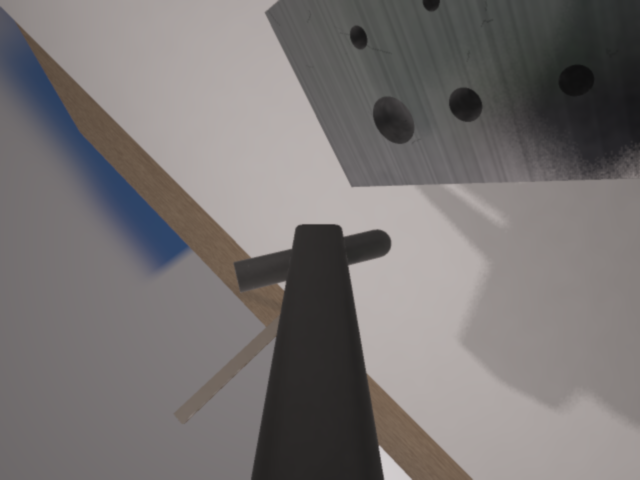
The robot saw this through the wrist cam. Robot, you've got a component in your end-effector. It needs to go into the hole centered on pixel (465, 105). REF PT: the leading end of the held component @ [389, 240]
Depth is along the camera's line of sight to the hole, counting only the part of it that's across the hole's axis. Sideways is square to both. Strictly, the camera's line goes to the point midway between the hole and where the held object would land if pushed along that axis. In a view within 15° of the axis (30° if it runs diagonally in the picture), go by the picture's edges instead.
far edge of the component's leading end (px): [387, 242]
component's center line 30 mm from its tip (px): [276, 267]
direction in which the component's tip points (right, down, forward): [0.95, -0.22, 0.24]
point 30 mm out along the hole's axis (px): [380, 177]
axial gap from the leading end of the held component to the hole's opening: 2.23 cm
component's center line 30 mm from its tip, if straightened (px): [308, 320]
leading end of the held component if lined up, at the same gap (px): [405, 156]
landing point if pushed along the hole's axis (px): [438, 192]

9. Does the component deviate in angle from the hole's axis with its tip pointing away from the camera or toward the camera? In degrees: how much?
toward, 6.4 deg

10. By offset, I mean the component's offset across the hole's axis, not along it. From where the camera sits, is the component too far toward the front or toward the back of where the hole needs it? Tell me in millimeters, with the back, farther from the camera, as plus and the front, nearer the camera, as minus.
+25.8 mm

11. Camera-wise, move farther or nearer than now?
Nearer

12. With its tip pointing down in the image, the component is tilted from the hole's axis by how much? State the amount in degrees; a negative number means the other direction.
27.8

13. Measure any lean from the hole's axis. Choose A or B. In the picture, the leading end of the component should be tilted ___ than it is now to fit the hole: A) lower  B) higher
B
